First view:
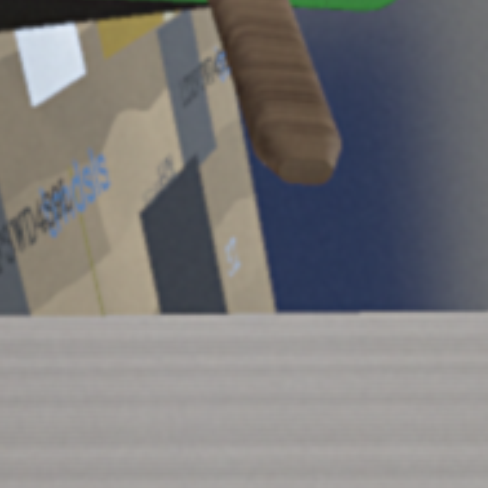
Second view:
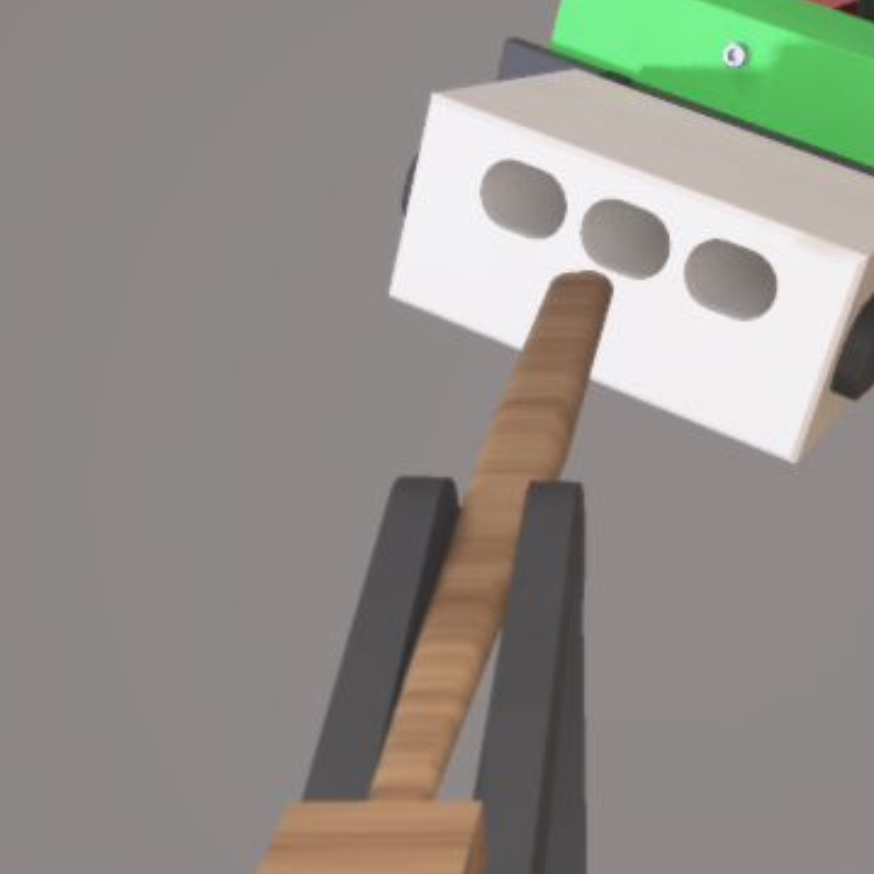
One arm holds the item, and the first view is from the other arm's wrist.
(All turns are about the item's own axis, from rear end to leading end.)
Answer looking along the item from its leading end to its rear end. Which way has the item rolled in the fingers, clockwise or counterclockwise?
Clockwise
